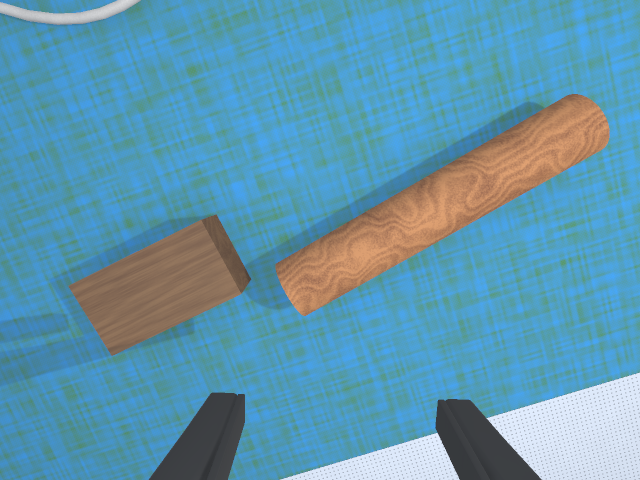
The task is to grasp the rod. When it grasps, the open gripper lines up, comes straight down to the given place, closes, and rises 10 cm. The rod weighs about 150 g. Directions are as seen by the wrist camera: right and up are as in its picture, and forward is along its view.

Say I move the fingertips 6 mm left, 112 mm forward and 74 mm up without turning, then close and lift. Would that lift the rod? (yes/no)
no

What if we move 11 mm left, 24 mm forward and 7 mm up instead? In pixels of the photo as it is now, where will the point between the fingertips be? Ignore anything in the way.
[308, 364]

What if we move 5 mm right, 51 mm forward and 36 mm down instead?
[344, 437]
